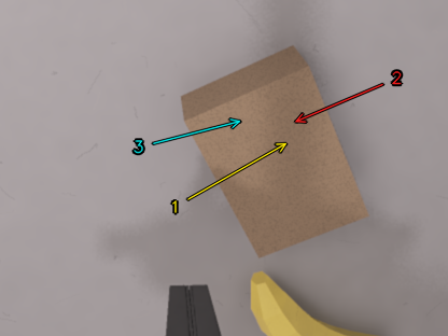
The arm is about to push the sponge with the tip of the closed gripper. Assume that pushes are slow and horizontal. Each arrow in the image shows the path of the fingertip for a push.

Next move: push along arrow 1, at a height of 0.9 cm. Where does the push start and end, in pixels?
From [188, 199] to [285, 143]

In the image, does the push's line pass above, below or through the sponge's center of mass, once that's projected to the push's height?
Through it

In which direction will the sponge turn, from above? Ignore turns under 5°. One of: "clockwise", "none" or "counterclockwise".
none
